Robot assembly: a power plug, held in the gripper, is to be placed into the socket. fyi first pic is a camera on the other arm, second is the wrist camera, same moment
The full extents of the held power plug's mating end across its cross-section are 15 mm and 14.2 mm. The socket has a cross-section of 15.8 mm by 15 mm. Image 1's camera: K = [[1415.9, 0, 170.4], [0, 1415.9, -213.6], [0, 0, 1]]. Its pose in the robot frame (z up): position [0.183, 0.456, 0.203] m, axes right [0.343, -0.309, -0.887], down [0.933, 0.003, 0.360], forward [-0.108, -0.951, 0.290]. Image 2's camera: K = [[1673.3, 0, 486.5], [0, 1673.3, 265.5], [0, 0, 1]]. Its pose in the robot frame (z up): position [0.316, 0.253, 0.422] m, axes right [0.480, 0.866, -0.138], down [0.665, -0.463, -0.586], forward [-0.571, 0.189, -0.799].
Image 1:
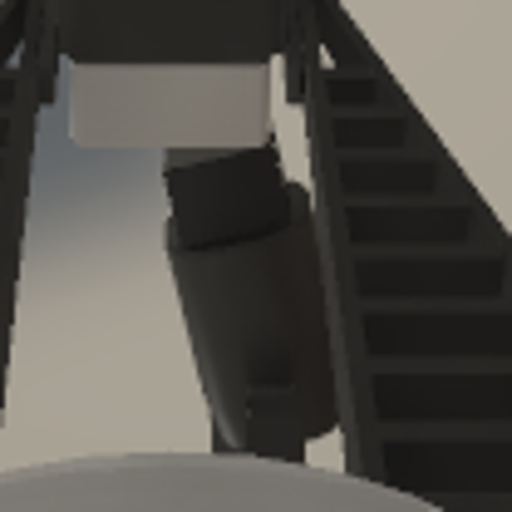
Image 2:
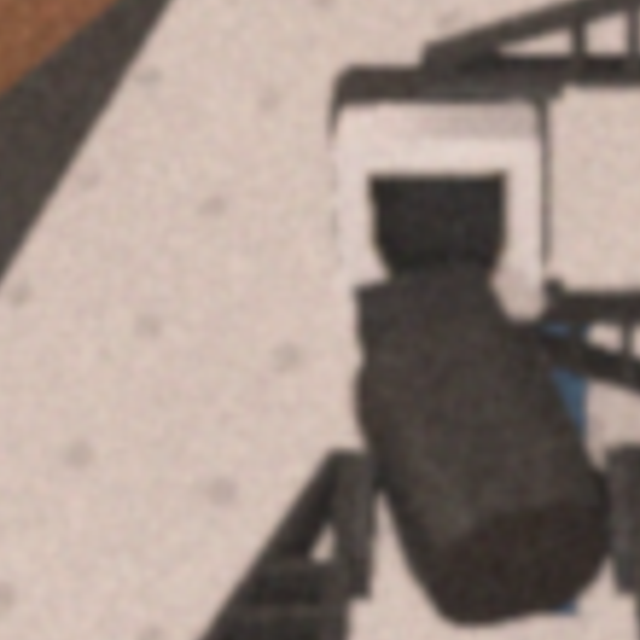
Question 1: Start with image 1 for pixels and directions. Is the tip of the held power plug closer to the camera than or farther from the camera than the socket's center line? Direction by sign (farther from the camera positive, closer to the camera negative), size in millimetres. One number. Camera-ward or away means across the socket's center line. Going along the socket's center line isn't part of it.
2.7

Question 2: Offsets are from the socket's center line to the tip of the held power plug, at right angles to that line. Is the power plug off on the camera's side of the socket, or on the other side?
the other side

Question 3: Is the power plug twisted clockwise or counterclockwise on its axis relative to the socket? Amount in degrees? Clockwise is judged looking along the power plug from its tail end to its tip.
0 deg

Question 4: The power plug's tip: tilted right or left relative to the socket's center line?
Left

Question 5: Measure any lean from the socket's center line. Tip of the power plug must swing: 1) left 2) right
2

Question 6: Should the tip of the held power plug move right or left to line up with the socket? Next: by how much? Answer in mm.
6.0 mm left

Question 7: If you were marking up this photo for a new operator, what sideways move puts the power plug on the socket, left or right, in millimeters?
Left, 6.0 mm

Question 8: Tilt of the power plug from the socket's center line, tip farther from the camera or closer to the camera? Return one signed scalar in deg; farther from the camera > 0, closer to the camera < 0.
17

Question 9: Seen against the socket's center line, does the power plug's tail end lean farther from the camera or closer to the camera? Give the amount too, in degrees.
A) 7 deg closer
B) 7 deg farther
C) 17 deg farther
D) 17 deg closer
D
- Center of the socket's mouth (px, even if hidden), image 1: [170, 86]
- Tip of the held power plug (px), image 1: [217, 137]
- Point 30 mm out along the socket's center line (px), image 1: [170, 275]
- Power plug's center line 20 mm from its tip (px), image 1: [253, 281]
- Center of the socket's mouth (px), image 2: [439, 232]
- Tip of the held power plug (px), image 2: [418, 317]
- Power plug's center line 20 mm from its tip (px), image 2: [469, 440]
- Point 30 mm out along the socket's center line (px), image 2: [435, 361]
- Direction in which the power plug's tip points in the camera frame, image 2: [-0.30, -0.63, 0.72]
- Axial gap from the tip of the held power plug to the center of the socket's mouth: 9.7 mm
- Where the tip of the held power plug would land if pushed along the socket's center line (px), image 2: [420, 278]
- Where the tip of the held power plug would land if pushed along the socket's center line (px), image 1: [218, 74]

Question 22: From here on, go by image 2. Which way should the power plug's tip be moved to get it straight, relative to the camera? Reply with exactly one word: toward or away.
away
